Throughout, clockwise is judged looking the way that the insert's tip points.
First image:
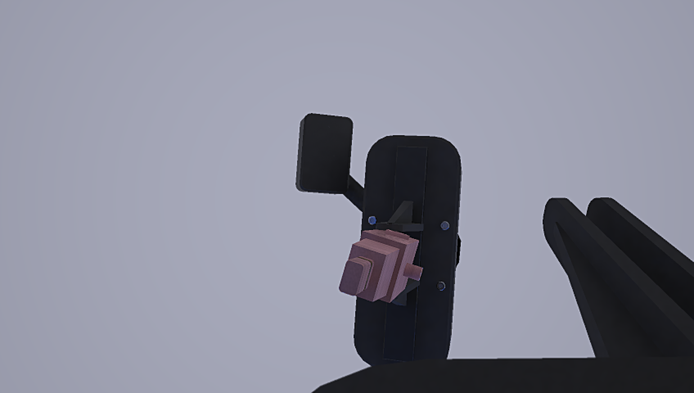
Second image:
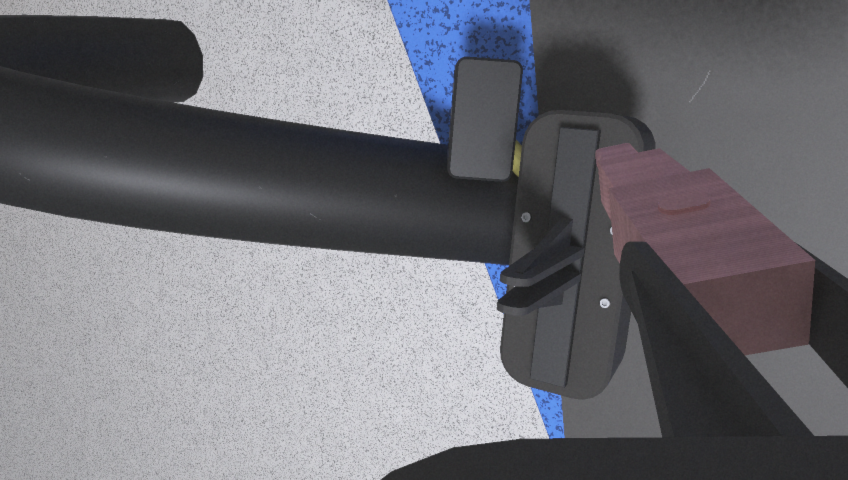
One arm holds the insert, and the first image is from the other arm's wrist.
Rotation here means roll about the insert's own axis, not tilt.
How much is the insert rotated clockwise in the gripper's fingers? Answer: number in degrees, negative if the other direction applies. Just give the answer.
-13
